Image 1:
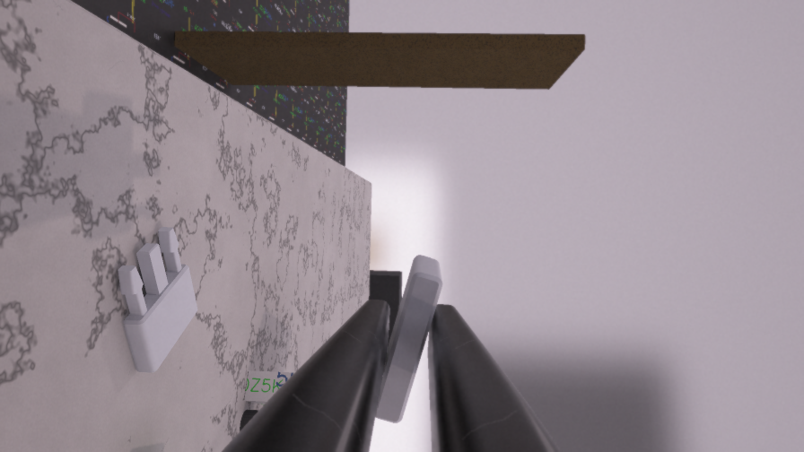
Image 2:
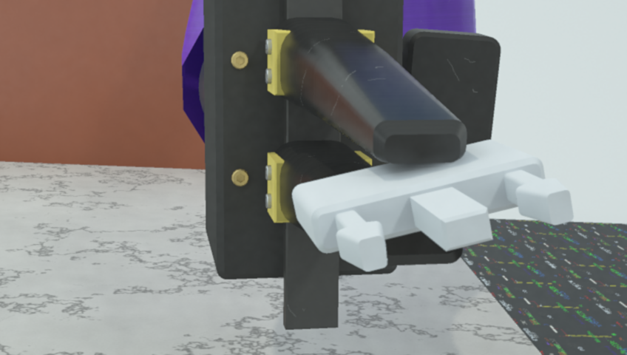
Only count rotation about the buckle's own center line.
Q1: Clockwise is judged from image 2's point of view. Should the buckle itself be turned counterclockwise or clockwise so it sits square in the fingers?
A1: clockwise
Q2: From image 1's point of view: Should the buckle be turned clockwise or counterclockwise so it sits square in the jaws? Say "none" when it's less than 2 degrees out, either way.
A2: counterclockwise
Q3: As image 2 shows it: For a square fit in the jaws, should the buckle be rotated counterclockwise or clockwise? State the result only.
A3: clockwise
